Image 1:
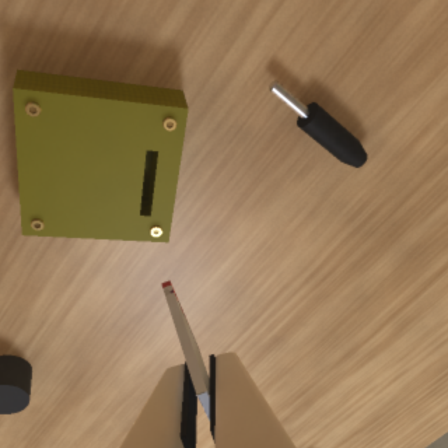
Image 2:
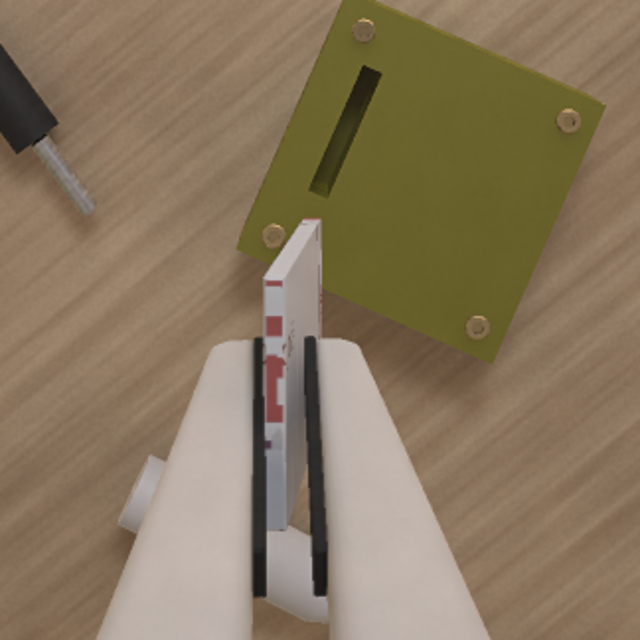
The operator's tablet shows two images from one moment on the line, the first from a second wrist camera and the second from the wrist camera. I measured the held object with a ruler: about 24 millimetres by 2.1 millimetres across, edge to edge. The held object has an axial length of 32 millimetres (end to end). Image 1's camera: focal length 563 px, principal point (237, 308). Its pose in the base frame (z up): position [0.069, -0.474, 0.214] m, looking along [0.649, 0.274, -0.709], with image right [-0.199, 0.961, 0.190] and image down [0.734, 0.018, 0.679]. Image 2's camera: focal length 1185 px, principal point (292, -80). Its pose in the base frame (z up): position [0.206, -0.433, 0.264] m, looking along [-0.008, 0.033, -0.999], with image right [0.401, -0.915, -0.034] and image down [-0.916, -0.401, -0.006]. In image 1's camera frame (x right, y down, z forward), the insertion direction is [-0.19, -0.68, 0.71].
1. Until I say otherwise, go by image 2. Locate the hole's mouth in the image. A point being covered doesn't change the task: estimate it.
(345, 131)
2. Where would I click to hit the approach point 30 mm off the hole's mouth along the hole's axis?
(347, 163)
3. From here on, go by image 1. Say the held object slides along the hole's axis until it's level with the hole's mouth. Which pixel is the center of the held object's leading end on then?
(153, 157)
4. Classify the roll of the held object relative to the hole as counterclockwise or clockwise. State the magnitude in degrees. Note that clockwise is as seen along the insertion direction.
24° counterclockwise
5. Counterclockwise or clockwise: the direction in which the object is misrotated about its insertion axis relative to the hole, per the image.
counterclockwise
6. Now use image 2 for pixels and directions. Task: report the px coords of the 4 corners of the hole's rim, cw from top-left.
(363, 64), (382, 73), (327, 199), (307, 190)
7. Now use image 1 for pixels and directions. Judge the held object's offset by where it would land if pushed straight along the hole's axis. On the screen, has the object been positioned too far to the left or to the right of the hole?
It has been positioned too far to the right.
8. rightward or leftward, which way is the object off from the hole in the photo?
rightward
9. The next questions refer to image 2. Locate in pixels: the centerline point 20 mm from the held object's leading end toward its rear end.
(291, 365)
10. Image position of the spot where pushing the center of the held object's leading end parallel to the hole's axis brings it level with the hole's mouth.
(320, 182)
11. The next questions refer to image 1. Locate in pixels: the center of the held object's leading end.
(180, 314)
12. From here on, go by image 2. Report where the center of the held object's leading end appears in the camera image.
(313, 316)
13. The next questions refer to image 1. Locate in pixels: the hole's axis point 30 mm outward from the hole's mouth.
(156, 235)
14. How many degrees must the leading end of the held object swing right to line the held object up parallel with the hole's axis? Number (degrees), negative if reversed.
6
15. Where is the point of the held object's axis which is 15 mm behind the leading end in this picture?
(195, 361)
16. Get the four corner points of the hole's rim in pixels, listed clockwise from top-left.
(146, 150), (158, 151), (150, 216), (139, 215)
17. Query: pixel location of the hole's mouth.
(148, 184)
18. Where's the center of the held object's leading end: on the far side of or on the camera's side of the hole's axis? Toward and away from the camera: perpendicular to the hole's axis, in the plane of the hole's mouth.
Camera's side
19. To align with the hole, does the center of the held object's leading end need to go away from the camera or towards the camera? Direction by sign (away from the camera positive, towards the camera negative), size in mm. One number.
10.2
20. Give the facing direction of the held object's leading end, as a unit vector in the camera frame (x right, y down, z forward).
[-0.30, -0.68, 0.66]
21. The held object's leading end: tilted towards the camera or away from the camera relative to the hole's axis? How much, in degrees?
2° towards
